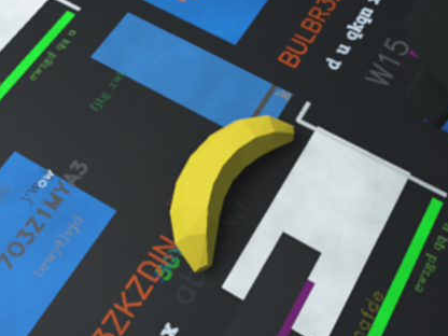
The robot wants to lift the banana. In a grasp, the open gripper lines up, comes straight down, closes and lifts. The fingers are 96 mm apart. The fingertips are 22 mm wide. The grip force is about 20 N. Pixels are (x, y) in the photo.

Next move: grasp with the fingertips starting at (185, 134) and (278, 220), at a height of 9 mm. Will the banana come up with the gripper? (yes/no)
yes
